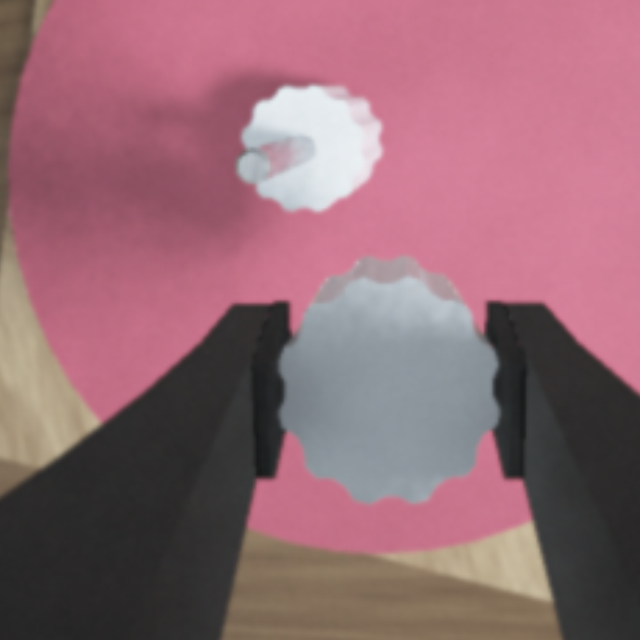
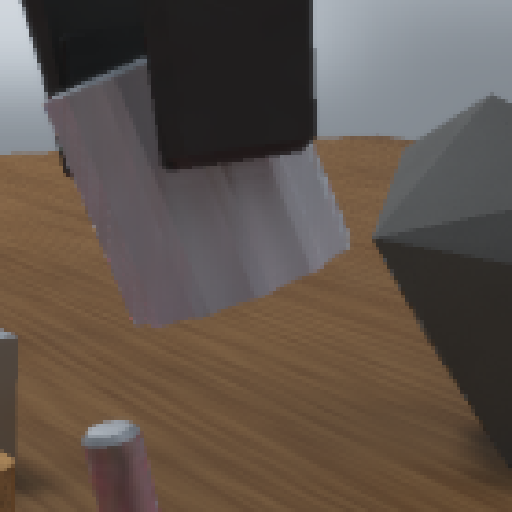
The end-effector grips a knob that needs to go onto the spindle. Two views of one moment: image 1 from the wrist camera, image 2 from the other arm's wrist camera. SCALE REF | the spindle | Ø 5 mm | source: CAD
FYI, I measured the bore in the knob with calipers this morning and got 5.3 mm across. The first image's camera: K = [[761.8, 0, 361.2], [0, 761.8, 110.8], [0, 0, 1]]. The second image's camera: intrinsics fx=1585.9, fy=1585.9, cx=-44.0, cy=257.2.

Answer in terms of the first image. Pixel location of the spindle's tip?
(251, 166)
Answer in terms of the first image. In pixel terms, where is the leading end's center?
(387, 340)
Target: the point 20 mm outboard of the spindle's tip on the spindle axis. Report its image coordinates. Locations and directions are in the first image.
(197, 185)
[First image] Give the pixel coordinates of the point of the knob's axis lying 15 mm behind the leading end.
(388, 368)
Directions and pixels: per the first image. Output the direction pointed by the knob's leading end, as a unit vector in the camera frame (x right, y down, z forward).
[0.03, 0.09, 1.00]
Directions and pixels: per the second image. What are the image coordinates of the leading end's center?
(241, 280)
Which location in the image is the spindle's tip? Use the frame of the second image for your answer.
(109, 428)
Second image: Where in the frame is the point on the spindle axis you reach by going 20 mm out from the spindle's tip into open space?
(53, 197)
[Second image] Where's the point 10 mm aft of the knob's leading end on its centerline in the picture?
(202, 186)
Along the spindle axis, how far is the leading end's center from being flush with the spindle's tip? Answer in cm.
0.3 cm
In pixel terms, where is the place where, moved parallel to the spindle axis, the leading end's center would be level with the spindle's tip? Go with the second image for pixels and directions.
(248, 312)
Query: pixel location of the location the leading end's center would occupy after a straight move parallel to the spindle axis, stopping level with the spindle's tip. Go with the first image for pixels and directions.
(390, 332)
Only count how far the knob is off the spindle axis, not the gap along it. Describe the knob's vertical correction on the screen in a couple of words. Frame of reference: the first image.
Move it up
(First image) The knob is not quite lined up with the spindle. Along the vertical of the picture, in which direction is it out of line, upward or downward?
Downward
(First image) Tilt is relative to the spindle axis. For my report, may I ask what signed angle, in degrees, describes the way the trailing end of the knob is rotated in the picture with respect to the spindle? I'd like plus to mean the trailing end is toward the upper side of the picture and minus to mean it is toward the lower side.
+7.2°
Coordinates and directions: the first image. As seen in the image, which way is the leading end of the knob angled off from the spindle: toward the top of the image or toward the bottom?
bottom
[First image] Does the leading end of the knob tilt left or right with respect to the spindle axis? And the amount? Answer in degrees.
left, 7.2°
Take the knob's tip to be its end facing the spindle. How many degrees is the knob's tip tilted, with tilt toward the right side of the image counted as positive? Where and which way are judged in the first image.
-7.2°
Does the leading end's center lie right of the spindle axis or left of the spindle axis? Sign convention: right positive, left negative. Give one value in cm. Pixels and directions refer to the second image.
1.4
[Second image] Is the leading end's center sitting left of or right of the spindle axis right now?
right
